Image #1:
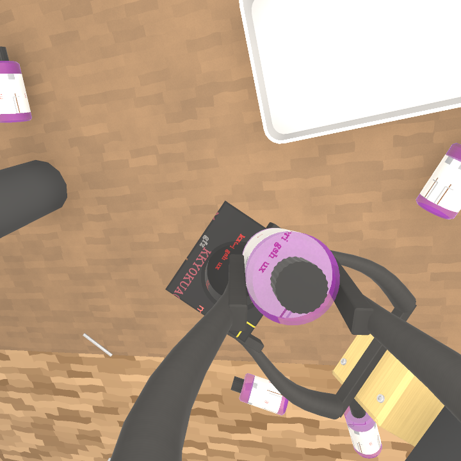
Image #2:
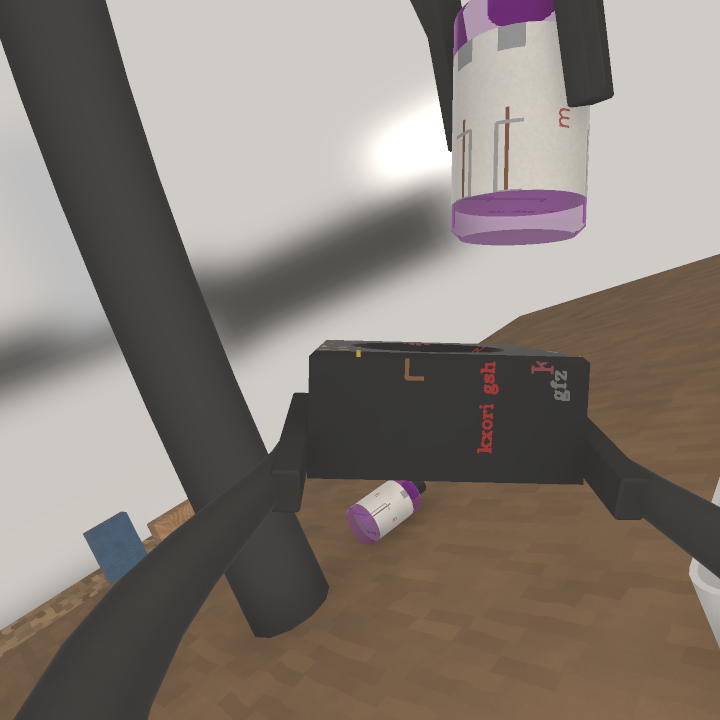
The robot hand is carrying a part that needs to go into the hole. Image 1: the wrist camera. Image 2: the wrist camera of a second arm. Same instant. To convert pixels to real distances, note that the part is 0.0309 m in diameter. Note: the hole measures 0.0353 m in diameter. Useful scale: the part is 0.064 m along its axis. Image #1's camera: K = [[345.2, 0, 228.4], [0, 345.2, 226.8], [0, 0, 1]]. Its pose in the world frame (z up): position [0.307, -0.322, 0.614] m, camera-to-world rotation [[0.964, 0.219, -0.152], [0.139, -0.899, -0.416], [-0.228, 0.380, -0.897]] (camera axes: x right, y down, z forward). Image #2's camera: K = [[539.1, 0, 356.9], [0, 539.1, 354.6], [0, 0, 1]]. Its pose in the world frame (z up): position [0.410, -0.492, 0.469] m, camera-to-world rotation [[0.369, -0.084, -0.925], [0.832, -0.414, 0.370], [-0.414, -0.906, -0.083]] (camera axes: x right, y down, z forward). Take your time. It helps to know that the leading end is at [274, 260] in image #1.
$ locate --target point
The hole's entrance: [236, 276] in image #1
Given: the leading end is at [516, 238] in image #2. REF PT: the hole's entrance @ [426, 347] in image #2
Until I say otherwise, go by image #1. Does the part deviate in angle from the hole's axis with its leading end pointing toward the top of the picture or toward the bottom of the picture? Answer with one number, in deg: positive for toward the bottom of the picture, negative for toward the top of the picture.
-1
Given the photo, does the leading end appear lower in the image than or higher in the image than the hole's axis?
higher
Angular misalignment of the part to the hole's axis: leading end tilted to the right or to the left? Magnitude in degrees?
1° right
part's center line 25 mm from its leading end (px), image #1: [281, 267]
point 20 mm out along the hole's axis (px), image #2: [429, 268]
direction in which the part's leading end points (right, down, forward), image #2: [0.00, 1.00, 0.07]
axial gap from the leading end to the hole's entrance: 27.2 mm
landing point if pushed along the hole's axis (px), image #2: [510, 351]
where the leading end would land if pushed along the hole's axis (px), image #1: [267, 254]
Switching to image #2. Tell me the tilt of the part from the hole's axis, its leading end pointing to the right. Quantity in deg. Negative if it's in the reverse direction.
+1
